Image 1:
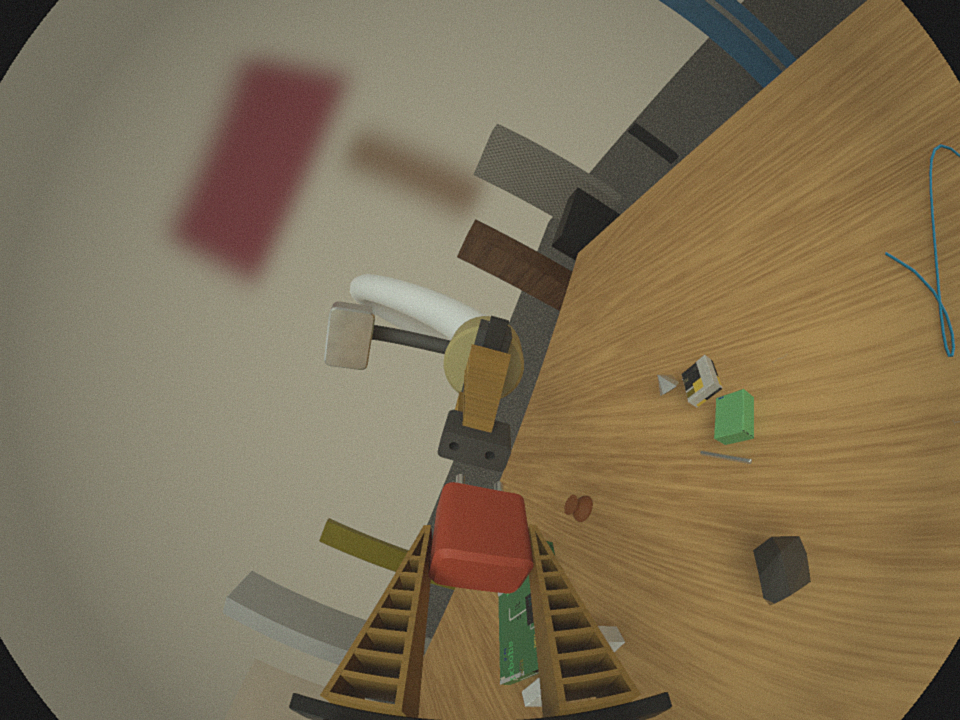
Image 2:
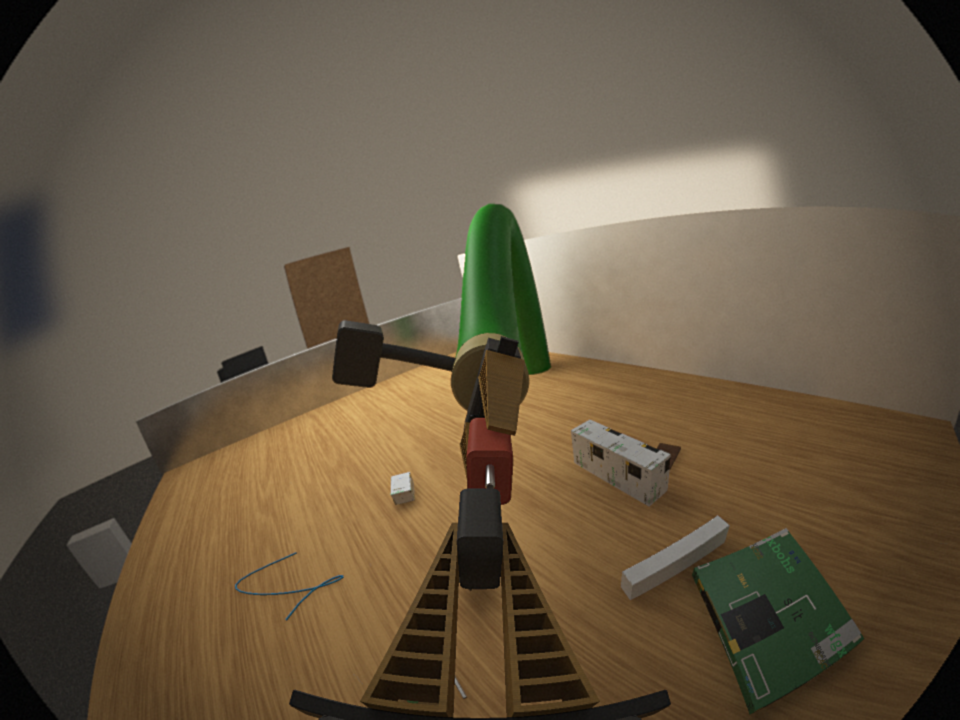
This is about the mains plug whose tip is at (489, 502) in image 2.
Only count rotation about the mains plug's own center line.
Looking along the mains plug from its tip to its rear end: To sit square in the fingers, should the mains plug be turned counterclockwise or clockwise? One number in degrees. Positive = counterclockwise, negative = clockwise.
-15
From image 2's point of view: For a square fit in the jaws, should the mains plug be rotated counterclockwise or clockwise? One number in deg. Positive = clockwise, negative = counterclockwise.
+15
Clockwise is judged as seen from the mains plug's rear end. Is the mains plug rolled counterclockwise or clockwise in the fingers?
Clockwise
